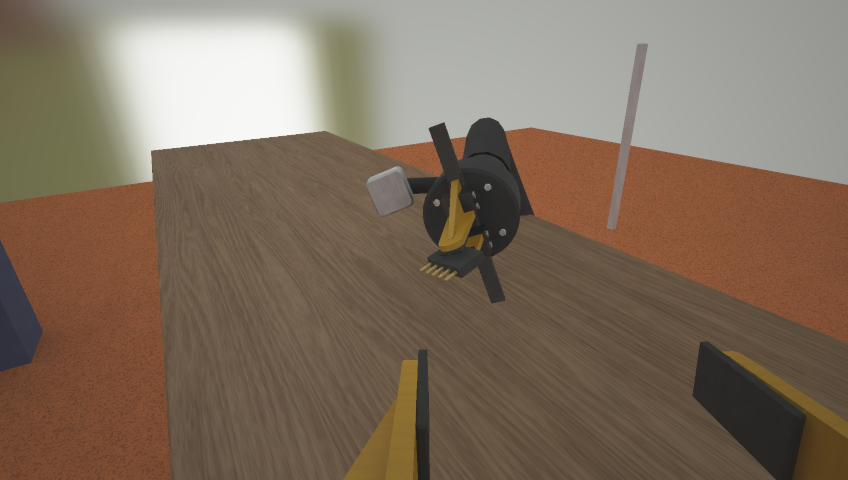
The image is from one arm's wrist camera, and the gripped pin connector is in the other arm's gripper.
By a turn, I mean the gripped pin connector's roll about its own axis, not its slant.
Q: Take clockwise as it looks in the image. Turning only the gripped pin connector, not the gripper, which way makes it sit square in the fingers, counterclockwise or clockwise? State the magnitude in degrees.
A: 9° counterclockwise

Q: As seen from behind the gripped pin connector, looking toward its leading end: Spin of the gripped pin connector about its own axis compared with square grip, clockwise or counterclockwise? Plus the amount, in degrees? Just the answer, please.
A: 9° counterclockwise

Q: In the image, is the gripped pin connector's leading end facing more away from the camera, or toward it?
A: toward
